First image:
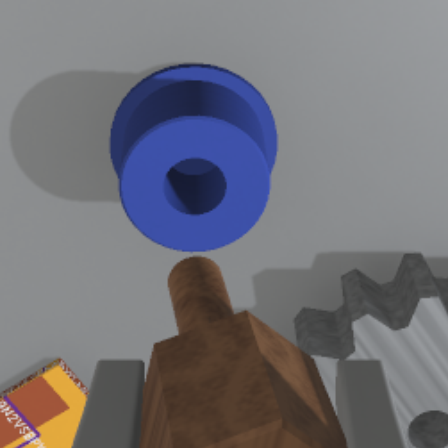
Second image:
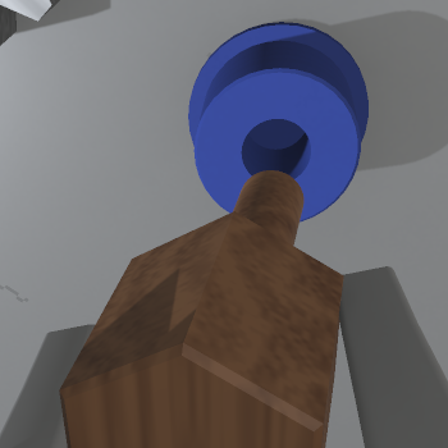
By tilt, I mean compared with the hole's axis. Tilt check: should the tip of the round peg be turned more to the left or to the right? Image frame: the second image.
left
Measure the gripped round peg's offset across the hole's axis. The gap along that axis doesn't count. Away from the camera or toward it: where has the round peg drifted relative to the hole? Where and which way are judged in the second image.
Toward it
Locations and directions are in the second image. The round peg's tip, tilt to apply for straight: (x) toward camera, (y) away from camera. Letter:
y
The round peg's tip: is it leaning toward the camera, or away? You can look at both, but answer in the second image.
toward
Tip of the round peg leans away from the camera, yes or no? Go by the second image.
No
